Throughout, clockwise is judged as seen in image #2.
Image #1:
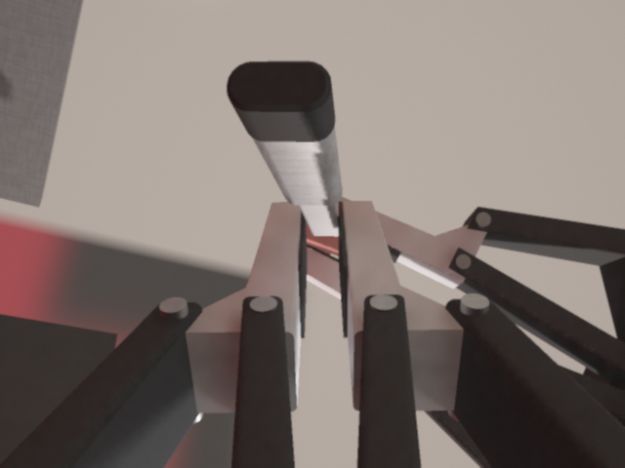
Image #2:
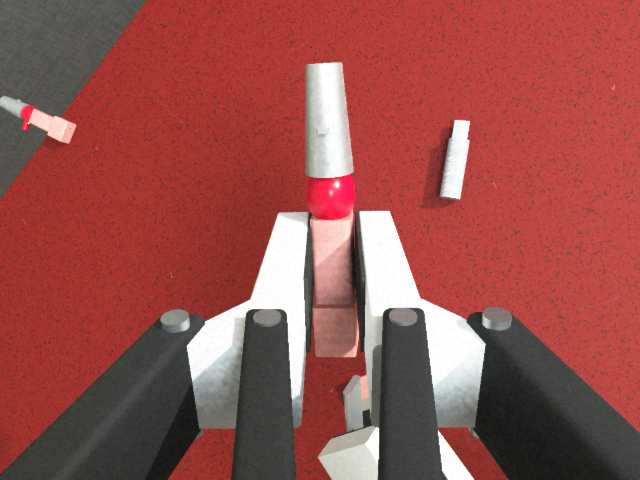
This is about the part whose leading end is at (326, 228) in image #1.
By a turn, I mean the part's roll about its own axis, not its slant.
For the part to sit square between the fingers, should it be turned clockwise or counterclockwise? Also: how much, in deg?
Counterclockwise, 7°

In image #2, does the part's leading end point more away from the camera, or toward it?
Away
